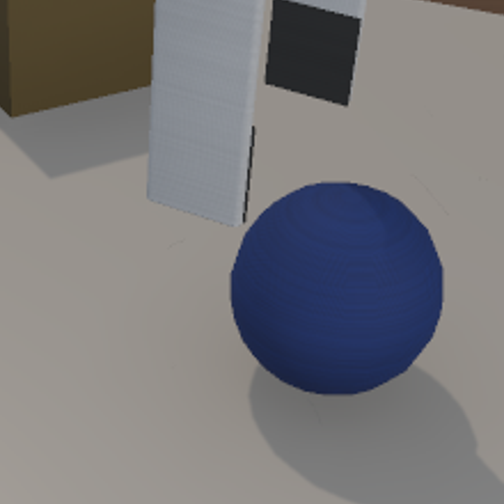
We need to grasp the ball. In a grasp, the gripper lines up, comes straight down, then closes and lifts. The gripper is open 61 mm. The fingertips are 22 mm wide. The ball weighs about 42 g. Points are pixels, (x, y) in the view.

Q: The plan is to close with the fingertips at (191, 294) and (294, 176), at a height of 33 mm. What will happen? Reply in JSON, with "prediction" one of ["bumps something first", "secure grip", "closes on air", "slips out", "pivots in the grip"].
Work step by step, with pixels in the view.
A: Way in: clear.
The fingers overlap it by 14 mm from their tips.
They meet a corner or a slope.
That's too steep for friction to hold.
Answer: {"prediction": "slips out"}
